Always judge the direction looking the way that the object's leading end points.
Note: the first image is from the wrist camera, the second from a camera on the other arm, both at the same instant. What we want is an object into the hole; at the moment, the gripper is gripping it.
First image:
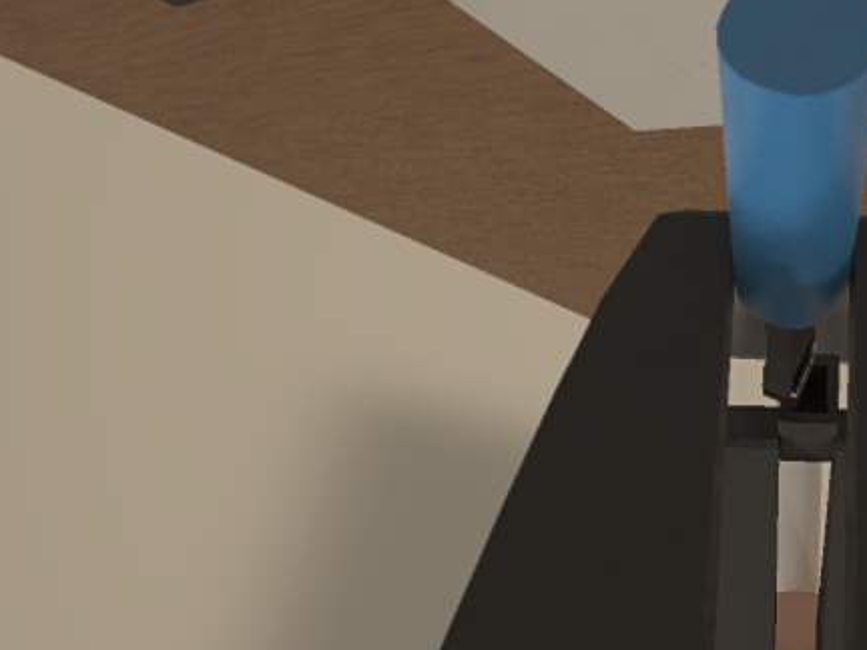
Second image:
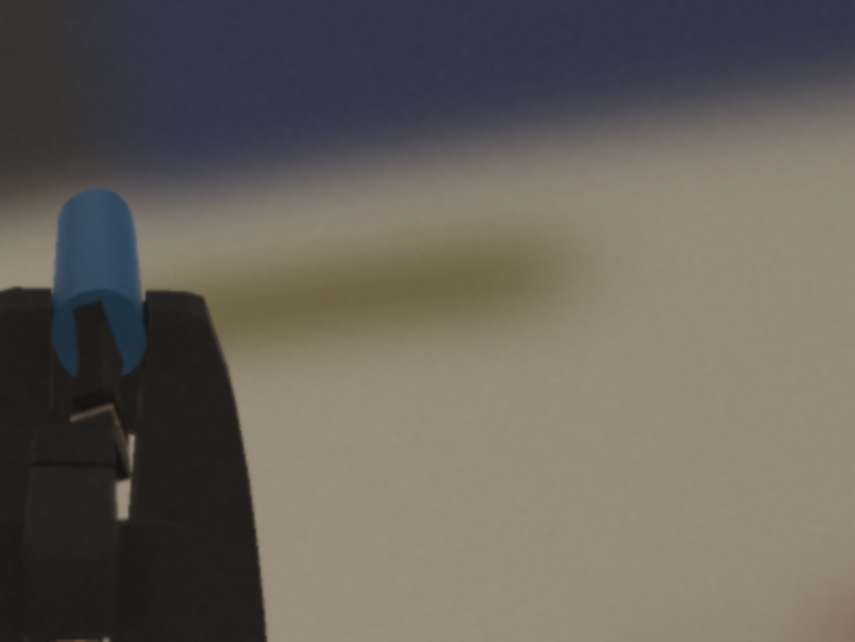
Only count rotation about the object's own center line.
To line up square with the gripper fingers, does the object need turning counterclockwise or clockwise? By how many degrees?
21° counterclockwise

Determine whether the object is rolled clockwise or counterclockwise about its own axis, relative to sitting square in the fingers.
clockwise

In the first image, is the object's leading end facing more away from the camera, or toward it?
away
